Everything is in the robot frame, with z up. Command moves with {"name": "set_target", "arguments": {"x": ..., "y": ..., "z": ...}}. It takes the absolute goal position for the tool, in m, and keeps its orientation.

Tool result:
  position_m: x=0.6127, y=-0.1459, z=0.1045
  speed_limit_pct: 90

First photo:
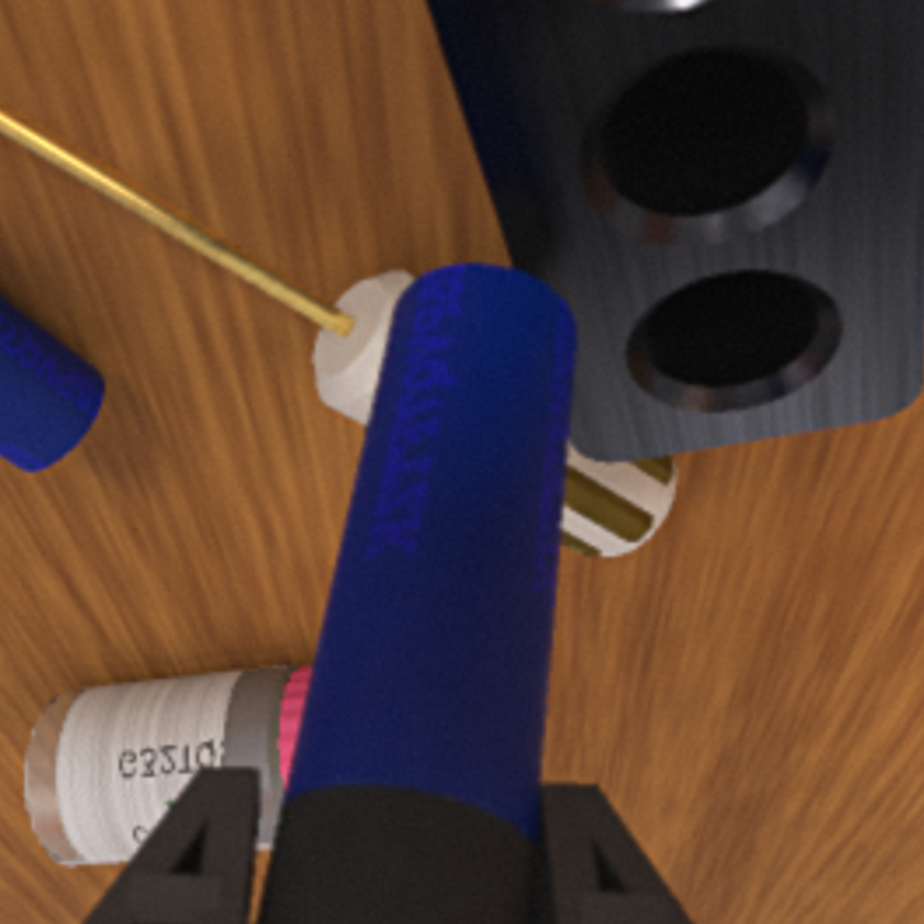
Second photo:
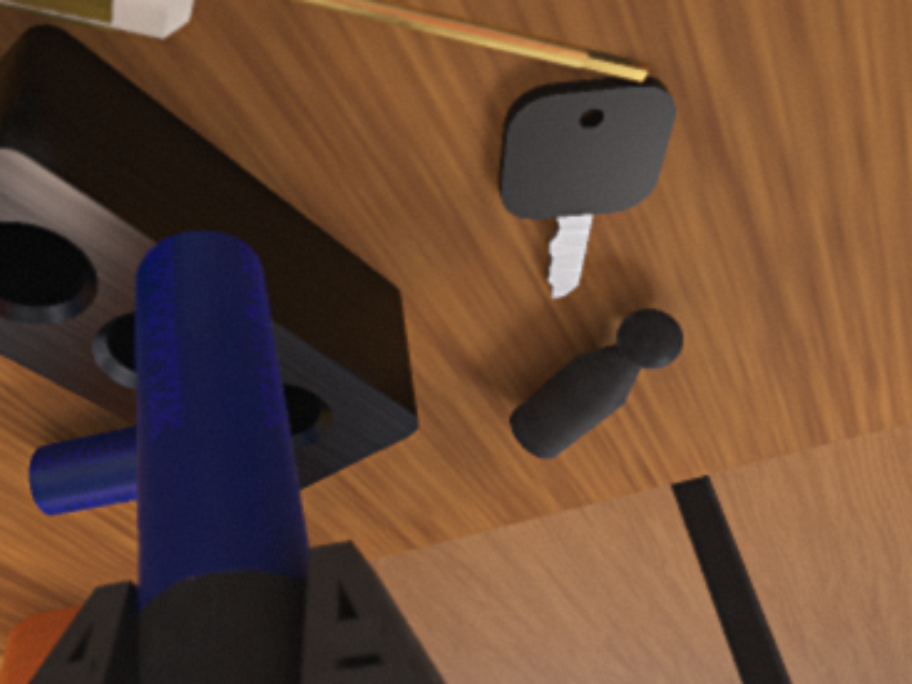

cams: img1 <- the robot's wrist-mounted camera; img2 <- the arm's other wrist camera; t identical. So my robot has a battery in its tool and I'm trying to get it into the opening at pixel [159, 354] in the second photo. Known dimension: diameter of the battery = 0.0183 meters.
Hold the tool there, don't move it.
{"name": "set_target", "arguments": {"x": 0.6127, "y": -0.1459, "z": 0.1045}}
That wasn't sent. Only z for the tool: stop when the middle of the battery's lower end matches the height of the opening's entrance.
{"name": "set_target", "arguments": {"x": 0.6127, "y": -0.1459, "z": 0.0989}}
